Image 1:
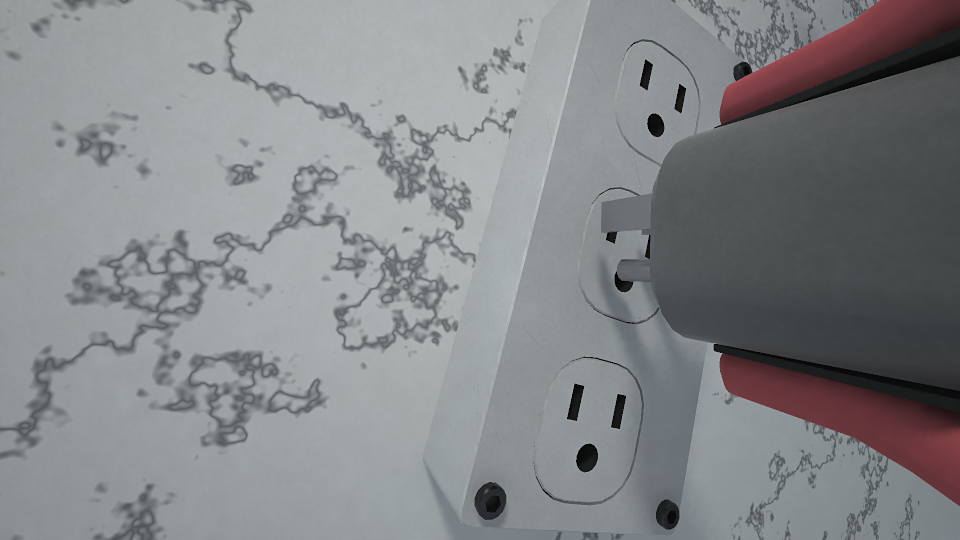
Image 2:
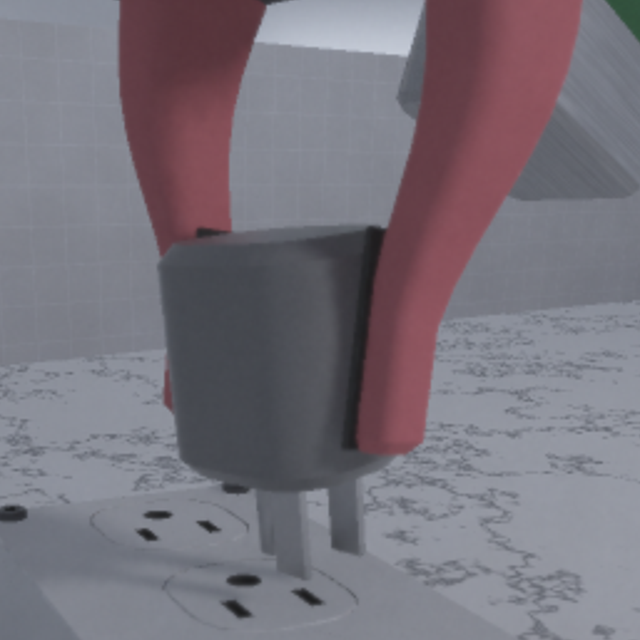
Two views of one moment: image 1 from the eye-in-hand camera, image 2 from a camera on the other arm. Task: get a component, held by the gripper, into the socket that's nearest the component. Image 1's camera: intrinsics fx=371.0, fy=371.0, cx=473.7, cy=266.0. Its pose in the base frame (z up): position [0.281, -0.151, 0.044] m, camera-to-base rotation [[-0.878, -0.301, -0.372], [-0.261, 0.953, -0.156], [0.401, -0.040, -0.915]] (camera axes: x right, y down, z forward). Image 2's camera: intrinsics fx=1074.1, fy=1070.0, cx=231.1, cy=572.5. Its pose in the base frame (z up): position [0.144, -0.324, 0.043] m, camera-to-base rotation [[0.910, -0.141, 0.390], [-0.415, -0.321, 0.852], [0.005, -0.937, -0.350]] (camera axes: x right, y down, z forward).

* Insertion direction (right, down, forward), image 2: [-0.01, 0.94, 0.35]
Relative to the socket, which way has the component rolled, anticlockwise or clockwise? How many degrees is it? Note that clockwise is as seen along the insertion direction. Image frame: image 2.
Anticlockwise, 18°
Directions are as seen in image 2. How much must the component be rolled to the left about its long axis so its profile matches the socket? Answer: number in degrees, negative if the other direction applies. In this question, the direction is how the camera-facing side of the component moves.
18
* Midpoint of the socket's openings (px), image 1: [628, 255]
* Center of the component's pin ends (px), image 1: [623, 242]
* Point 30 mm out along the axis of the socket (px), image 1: [772, 243]
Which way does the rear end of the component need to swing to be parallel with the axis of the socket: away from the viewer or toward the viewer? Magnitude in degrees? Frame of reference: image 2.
Away, 1°
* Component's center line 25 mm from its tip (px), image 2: [288, 409]
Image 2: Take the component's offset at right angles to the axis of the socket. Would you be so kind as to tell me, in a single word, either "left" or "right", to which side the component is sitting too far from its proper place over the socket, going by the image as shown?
right
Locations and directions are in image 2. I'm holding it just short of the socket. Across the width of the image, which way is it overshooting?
To the right.
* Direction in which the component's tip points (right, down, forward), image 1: [-0.47, -0.02, 0.88]
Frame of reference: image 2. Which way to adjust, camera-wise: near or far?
Near.
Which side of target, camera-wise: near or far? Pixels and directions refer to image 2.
Far.
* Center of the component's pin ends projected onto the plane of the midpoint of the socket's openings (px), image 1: [606, 245]
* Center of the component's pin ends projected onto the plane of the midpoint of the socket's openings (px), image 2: [298, 586]
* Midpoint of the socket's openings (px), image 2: [258, 592]
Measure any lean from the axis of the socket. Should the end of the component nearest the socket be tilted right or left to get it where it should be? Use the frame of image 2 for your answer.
left
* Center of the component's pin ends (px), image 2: [299, 558]
